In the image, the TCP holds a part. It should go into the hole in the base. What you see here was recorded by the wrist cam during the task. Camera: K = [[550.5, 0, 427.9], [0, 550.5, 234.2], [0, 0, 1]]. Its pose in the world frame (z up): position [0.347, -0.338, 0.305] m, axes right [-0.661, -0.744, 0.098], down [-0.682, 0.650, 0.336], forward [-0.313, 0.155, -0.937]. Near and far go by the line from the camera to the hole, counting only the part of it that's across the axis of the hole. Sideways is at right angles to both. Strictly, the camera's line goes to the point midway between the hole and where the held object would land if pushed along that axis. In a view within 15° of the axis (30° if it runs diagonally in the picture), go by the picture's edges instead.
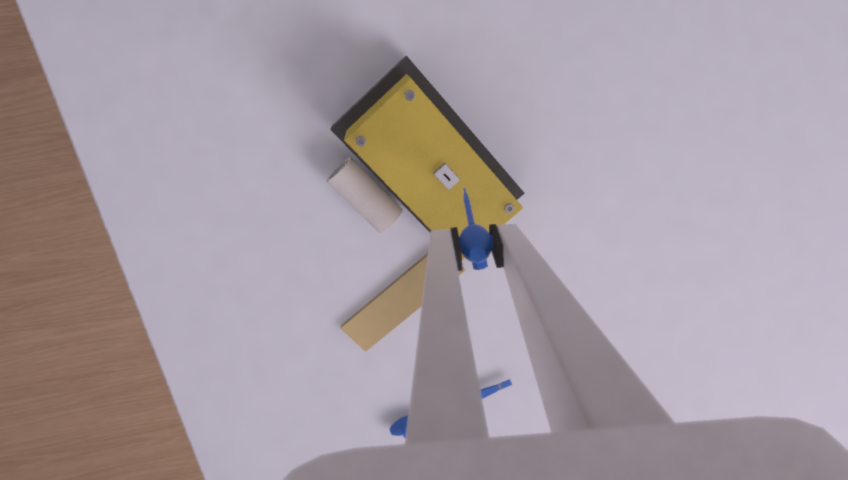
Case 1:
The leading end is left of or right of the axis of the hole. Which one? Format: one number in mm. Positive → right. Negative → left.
+3.9

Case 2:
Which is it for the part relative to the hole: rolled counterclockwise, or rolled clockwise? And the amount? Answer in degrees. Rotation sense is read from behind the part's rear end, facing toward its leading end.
Unclear from this view: somewhere between 39° clockwise and 11° clockwise. I'd look again from closer, or from another side.

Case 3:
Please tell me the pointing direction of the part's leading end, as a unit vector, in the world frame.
[-0.10, -0.06, -0.99]

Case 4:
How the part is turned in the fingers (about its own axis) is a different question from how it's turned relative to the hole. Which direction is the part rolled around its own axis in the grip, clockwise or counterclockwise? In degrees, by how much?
Hard to tell from this view: probably between 5° clockwise and 22° counterclockwise. A closer look or another angle would help.

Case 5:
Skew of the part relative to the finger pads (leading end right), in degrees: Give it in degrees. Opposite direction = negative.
+2

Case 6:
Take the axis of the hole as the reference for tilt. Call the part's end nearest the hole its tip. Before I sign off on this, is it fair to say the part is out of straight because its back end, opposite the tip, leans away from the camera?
No

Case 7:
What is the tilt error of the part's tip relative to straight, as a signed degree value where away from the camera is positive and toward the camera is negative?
+5°

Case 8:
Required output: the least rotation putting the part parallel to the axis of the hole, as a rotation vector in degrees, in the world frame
[4, -6, 0]

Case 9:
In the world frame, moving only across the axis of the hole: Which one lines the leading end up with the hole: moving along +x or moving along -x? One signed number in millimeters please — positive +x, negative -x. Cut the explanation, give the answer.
+7.2

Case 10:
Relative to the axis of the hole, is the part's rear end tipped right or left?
Left

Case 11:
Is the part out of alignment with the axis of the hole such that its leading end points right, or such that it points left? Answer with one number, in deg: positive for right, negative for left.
+5

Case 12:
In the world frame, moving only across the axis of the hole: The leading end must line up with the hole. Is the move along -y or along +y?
+y

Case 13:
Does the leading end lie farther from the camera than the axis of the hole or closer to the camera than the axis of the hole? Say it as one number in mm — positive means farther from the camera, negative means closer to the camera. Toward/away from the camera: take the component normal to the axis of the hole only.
+6.6
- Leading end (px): x=465, y=192
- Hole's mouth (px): x=447, y=177
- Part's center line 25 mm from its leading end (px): x=467, y=205
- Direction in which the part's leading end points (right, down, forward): [0.02, -0.30, 0.95]
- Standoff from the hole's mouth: 14.2 mm
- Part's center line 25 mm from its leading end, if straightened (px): x=474, y=207
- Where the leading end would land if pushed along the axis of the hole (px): x=460, y=184
